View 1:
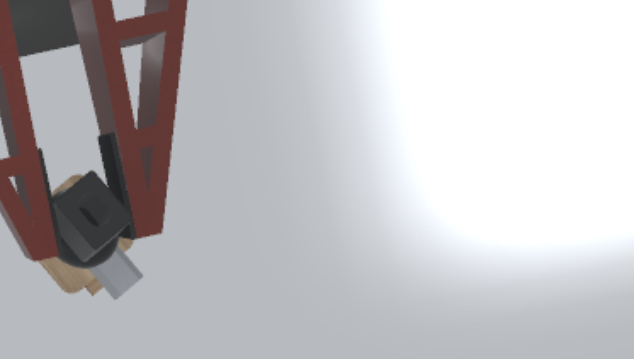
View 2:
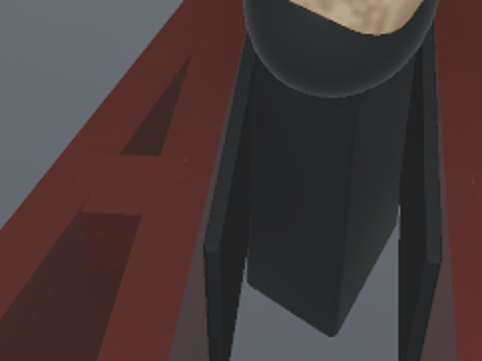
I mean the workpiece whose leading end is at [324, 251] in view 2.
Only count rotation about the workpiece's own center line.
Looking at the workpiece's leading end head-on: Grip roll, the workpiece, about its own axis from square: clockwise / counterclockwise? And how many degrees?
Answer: 28° counterclockwise
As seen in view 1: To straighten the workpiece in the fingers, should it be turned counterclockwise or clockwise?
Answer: clockwise
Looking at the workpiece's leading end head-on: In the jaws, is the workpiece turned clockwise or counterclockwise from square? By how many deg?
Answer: 28° counterclockwise
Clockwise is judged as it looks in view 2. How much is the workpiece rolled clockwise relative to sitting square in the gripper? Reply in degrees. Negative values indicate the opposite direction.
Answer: +28
